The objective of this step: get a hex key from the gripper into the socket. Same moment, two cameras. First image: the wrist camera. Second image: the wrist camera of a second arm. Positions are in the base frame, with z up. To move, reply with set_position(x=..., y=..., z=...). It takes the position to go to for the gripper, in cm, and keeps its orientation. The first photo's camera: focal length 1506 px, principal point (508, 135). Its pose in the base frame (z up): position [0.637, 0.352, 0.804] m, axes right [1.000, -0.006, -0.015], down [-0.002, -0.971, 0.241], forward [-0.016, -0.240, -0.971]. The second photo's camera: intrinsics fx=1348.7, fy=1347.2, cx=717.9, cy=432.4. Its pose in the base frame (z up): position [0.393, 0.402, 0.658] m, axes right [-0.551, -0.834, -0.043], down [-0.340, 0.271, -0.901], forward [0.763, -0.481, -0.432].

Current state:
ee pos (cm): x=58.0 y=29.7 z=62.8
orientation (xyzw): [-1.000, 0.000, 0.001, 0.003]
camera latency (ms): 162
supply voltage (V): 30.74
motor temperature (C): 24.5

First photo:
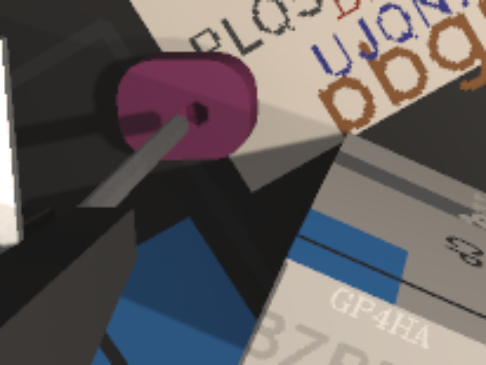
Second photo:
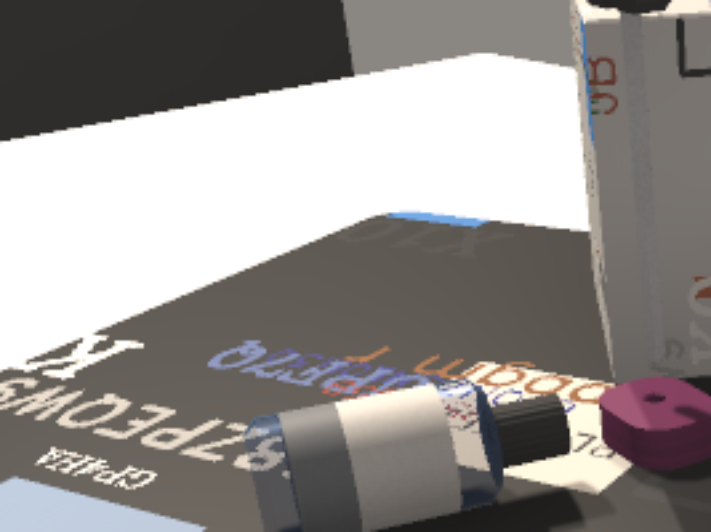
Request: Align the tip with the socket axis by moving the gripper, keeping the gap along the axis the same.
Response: set_position(x=58.1, y=29.7, z=62.8)
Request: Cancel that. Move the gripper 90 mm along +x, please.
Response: set_position(x=67.0, y=29.7, z=62.8)
